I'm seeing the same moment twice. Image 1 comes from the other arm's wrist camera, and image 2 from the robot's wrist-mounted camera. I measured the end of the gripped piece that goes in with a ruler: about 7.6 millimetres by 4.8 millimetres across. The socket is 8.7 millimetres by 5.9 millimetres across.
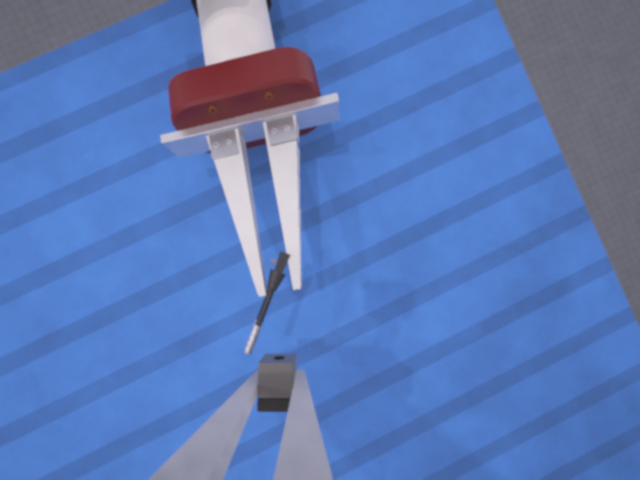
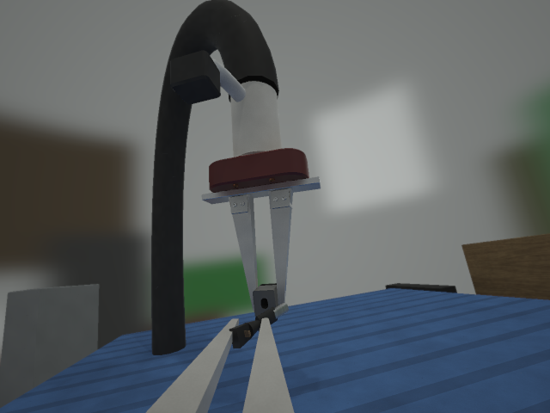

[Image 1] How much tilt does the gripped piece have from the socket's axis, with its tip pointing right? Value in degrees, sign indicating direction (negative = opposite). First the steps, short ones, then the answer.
Tip at [247, 351]
50 mm back along its center line: [278, 269]
If it were straight, that would be at [250, 264]
The difference has a component of 28.5 px right
At about 1.71 px/mm, that's 28.5 / 1.71 = 16.7 mm
Its rear end leans asin(16.7 / 50) = 20° that way, so its tip points left
Final answer: -20
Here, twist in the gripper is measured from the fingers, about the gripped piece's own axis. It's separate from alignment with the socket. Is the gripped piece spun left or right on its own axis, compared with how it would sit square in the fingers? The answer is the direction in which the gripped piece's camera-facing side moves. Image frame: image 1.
right
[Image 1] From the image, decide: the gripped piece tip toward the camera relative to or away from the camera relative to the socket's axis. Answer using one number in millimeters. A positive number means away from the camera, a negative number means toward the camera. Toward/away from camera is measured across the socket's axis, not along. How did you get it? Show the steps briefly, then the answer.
Image 1: tip at [247, 351], socket at [278, 357]
Image 2: tip at [285, 307], socket at [264, 303]
Let g be the gap along the axis, d the offset away from image 1's camera, and s the offset to the right in image 1
s ≈ -17.5 mm
In image 1 it looks 3.8 mm out along the axis: 0.97 g + 0.23 d + 0.01 s = 3.8
In image 2 it looks 14.9 mm across the axis (right is positive): 0.84 d - 0.55 s = 14.9
Solving: g = 2.6 mm, d = 6.3 mm
Final answer: 6.3
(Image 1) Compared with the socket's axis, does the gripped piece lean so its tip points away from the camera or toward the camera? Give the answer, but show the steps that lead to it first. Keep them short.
If it were straight, the gripped piece would be seen about 78° from end-on
It's seen about 73° from end-on
Its rear end leans 78 - 73 = 5° toward the camera, so its tip points away from the camera
Final answer: away
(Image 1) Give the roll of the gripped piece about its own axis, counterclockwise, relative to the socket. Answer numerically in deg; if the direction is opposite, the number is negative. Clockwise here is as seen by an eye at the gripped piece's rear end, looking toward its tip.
11
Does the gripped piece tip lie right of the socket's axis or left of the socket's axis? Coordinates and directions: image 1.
left
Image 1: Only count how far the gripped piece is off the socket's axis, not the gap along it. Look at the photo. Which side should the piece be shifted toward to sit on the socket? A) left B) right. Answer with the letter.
B
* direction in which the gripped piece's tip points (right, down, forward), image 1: [-0.34, 0.93, -0.11]
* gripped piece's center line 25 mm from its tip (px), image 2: [268, 317]
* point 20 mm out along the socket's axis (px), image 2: [257, 312]
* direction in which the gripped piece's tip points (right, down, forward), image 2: [0.54, 0.01, 0.84]
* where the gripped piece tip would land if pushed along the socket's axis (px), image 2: [286, 306]
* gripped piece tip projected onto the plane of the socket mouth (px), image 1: [247, 356]
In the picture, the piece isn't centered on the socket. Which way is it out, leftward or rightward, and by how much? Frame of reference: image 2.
Rightward, 18.6 mm
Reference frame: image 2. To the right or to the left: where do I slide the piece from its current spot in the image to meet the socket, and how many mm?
To the left, 18.6 mm
